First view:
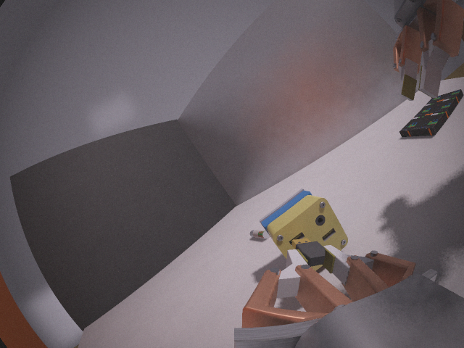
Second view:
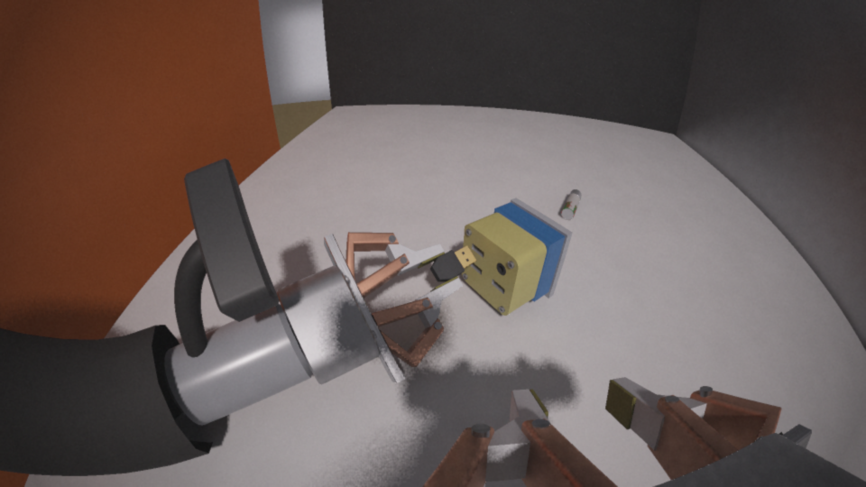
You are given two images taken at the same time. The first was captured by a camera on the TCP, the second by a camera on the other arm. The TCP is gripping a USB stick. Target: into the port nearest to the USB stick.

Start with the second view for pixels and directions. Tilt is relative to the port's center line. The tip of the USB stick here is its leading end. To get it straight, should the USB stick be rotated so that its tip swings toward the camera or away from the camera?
Away from the camera
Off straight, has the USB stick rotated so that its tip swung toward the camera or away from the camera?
Toward the camera
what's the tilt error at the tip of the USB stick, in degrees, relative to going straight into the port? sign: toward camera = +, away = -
+5°
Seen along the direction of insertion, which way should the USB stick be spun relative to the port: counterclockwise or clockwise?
It should be spun counterclockwise.
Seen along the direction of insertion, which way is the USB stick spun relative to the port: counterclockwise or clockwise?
It's spun clockwise.
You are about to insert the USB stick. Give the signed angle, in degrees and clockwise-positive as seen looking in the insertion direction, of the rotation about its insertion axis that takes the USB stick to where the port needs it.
-35°
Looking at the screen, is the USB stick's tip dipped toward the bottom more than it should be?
No
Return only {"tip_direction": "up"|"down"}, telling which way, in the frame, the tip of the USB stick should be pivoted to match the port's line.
{"tip_direction": "down"}
